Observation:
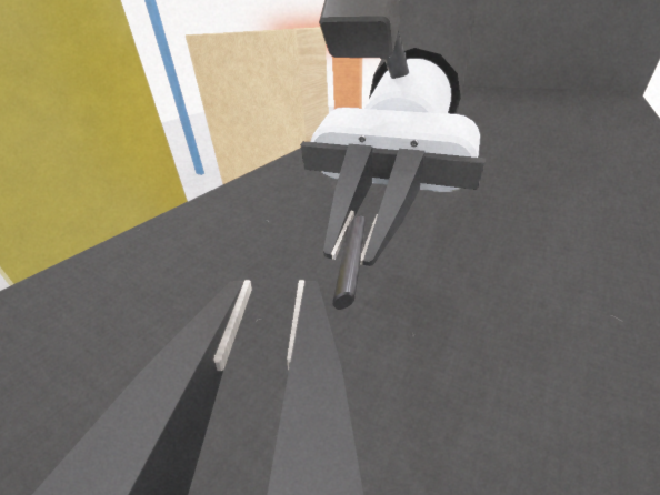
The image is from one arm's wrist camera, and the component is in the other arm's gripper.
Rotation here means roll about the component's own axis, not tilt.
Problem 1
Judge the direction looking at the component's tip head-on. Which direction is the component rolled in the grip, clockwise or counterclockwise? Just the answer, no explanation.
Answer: clockwise

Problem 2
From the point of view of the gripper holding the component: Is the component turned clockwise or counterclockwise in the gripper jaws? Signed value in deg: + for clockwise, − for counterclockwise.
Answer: -29

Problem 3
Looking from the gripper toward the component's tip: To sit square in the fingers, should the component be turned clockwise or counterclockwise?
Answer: clockwise
